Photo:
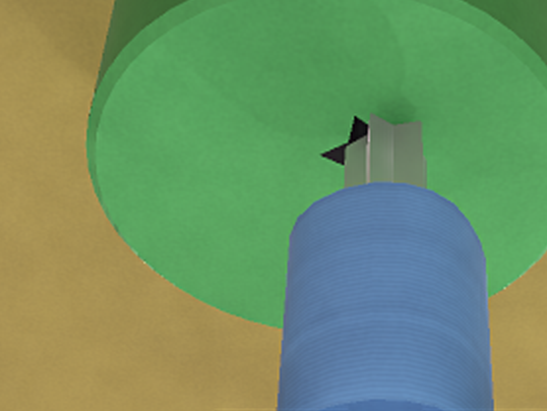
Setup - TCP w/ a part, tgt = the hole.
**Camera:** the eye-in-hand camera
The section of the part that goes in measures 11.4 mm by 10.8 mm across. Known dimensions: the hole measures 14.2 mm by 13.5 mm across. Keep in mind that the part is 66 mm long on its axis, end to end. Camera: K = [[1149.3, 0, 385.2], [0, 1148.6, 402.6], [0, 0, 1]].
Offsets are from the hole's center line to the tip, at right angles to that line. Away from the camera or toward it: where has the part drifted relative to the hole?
Toward it

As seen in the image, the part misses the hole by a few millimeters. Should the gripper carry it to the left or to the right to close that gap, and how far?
To the left, 2.2 mm

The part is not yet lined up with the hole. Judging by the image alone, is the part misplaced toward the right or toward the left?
Toward the right

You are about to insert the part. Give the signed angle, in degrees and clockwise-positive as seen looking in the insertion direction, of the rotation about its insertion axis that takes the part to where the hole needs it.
+7°
